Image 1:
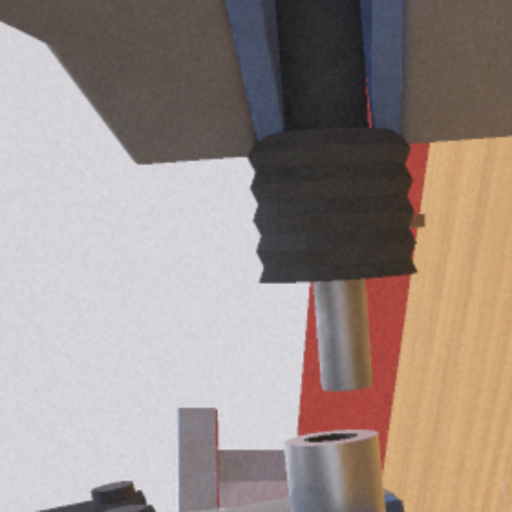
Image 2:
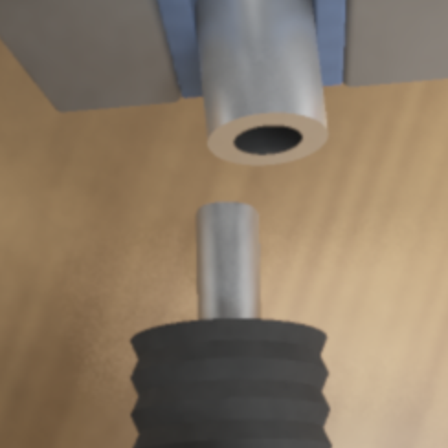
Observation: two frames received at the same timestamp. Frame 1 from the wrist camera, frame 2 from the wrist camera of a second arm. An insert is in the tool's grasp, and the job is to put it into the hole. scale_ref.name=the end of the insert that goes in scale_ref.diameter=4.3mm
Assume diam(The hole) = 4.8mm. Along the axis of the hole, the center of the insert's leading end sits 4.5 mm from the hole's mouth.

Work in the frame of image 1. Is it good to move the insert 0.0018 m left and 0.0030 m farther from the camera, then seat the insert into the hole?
Not yet. Tilt the insert's tail end 4° farther from the camera, pivoting on its leading end. Then make that move, and slide it straight in.
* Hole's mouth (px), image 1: (331, 437)
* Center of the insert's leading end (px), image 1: (347, 387)
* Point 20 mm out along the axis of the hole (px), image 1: (307, 203)
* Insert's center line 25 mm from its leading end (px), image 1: (323, 70)
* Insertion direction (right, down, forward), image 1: [0.09, 0.99, 0.15]
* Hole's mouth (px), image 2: (268, 140)
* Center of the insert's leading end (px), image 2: (227, 212)
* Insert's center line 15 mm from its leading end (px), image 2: (232, 429)
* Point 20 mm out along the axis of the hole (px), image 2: (299, 427)
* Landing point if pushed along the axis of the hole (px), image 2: (220, 150)
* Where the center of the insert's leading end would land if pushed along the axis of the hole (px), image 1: (352, 440)
